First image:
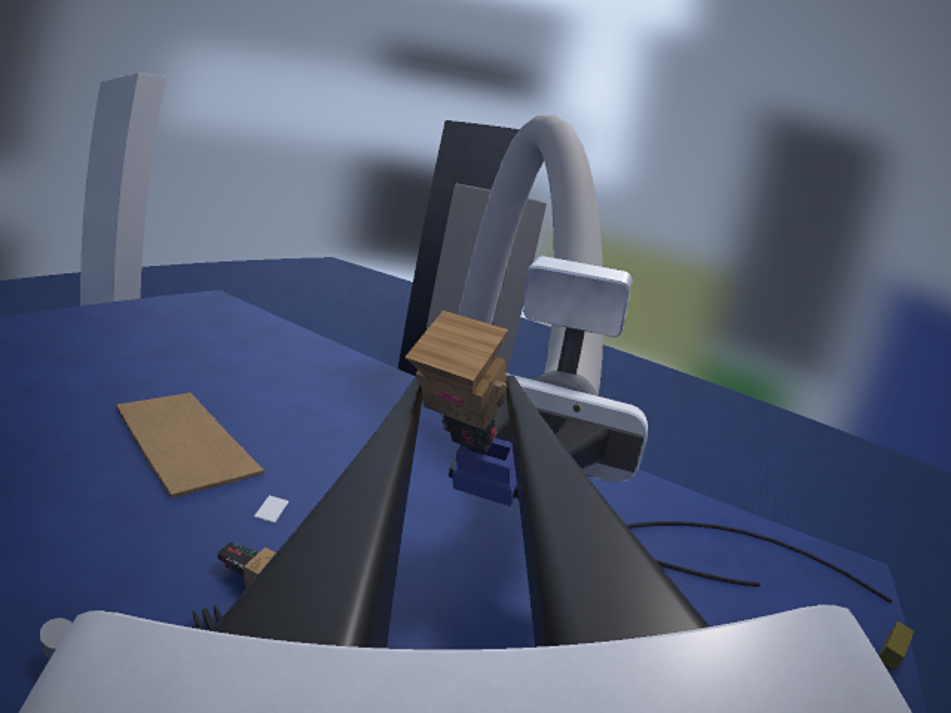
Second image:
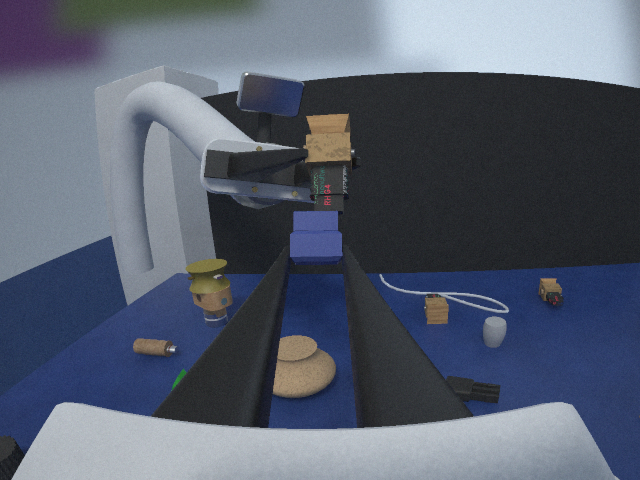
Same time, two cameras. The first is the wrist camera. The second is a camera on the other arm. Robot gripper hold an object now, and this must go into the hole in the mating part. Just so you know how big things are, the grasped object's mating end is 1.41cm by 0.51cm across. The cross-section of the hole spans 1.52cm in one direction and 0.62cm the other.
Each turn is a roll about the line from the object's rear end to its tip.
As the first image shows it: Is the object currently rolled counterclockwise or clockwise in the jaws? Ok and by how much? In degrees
29° clockwise
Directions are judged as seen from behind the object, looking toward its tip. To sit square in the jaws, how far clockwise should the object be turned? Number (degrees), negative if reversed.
-29
